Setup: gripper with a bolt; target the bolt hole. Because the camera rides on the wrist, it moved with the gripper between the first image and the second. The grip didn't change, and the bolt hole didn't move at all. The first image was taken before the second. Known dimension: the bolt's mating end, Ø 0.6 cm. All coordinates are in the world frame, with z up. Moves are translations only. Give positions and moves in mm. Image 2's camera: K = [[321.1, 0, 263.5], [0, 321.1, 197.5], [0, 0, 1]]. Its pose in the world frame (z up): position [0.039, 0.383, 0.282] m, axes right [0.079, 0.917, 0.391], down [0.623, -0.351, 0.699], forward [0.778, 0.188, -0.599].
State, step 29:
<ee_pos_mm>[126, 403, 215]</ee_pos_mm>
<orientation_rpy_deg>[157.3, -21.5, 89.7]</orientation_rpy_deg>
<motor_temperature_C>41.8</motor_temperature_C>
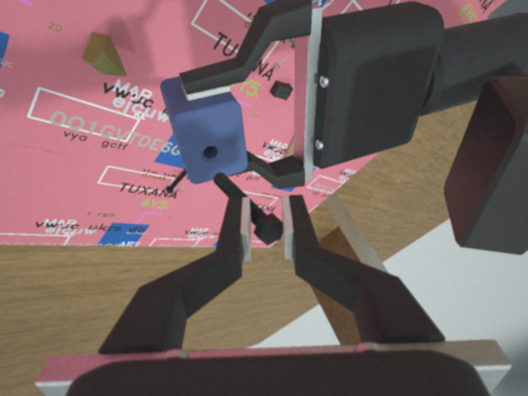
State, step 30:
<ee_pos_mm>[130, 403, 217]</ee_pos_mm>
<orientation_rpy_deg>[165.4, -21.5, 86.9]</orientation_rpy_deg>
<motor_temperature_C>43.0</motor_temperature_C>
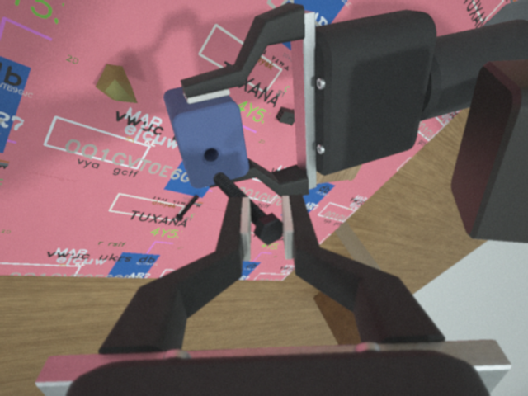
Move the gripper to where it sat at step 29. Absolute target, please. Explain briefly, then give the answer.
Now at [130, 403, 217]
Move by [-4, 0, -2]
x: 130 - 4 = 126
y: 403 + 0 = 403
z: 217 - 2 = 215
Final answer: [126, 403, 215]
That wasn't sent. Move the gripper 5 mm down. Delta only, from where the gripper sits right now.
[0, 0, -5]
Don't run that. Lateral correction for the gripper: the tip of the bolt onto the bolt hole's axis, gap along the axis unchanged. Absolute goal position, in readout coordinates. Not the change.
[126, 404, 216]
